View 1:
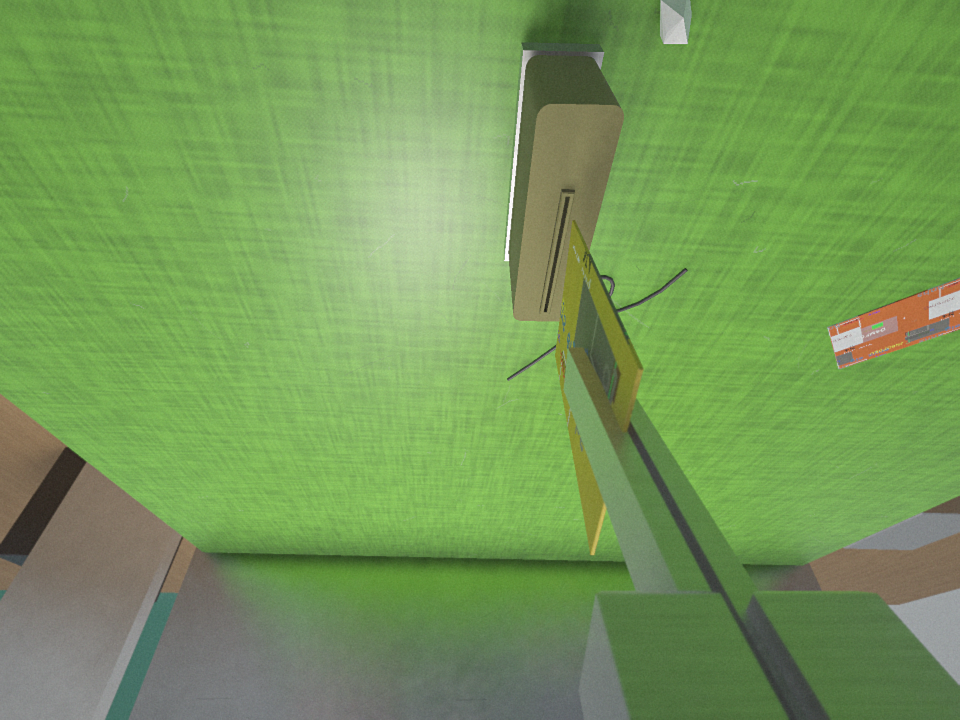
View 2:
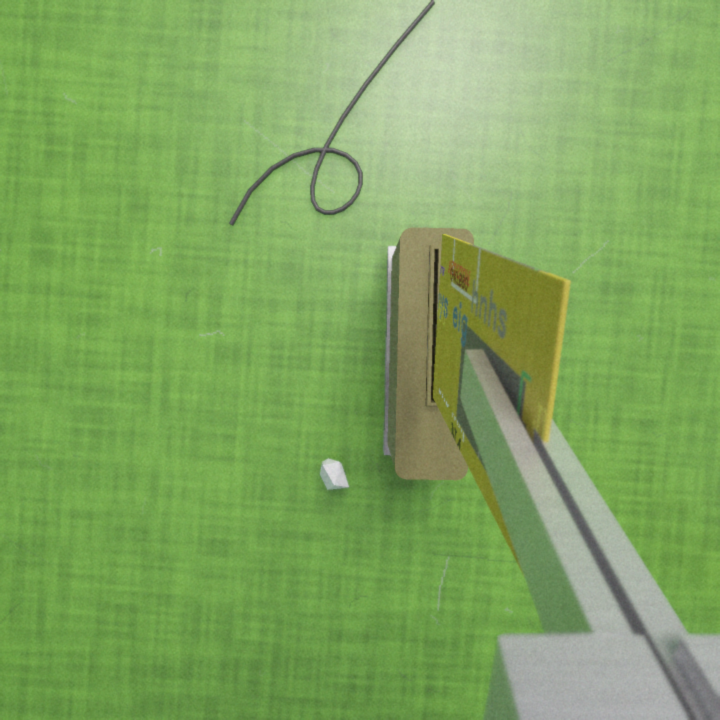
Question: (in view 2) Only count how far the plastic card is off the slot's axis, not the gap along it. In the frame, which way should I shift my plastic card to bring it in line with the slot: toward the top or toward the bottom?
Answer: bottom
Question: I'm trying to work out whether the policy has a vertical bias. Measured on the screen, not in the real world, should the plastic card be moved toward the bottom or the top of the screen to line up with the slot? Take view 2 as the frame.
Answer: Bottom
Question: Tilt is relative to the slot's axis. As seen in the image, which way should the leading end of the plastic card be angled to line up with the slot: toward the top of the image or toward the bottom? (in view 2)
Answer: bottom
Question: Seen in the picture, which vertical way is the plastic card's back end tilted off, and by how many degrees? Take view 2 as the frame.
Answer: Down, 16°
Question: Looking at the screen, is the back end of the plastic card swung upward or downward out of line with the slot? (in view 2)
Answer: downward
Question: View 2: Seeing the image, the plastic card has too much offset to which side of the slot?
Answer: The left
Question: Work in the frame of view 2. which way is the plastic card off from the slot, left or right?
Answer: left
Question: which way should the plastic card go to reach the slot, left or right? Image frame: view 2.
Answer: right
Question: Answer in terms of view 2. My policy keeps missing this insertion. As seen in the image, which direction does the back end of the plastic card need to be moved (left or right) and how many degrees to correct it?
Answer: Left, 3 degrees
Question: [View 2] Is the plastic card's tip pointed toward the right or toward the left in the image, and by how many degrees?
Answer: Toward the left, 3°
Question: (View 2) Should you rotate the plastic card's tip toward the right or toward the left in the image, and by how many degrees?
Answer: Toward the right, 3°
